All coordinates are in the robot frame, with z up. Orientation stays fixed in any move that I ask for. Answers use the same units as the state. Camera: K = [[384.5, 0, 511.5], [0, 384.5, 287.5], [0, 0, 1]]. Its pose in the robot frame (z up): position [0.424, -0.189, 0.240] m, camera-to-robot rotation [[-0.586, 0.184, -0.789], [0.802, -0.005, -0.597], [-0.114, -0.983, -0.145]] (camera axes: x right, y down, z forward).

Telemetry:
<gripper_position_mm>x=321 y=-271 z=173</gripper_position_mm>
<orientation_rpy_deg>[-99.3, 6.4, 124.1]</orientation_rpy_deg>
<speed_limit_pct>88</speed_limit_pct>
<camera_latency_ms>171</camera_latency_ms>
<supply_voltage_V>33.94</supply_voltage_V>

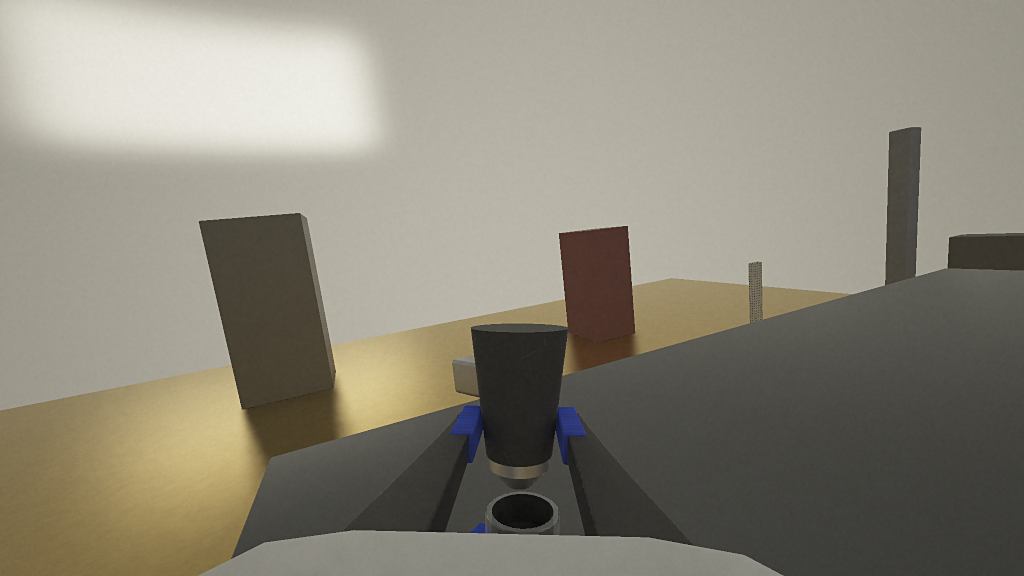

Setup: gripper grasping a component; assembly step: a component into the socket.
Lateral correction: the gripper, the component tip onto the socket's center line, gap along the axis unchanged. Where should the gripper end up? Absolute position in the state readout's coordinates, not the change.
x=318 y=-272 z=172
